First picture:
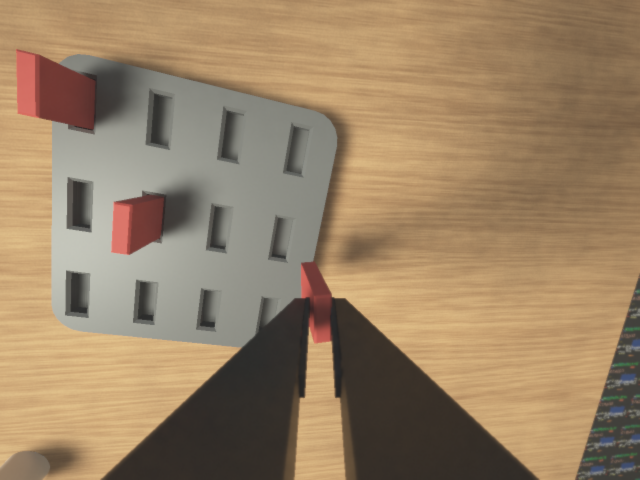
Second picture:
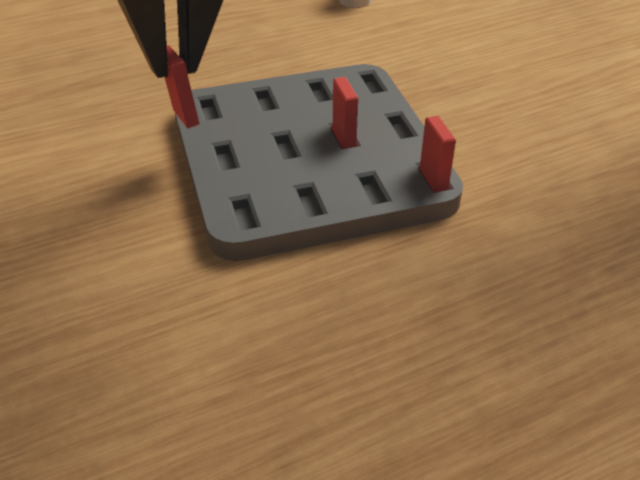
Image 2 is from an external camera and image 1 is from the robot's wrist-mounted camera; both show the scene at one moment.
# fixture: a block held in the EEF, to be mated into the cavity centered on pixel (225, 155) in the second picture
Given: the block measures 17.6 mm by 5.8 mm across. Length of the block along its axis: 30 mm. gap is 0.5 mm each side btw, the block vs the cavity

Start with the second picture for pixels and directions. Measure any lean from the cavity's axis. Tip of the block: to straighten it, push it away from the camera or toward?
Away

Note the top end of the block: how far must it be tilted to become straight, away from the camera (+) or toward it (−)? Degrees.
-2°

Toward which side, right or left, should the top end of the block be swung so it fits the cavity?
right

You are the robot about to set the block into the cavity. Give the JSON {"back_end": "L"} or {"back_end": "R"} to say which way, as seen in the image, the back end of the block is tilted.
{"back_end": "L"}

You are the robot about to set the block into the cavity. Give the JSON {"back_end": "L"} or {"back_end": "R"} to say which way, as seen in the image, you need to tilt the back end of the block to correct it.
{"back_end": "R"}

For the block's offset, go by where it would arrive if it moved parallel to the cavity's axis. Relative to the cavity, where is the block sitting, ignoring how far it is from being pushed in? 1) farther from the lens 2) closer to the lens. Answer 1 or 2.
1

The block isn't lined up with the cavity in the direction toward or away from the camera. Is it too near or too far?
Too far

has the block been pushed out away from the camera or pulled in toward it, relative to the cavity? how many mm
pushed out away from the camera, 11.4 mm

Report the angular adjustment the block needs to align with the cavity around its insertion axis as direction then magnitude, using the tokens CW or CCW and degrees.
CW 12

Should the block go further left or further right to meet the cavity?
right

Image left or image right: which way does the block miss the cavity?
Image left
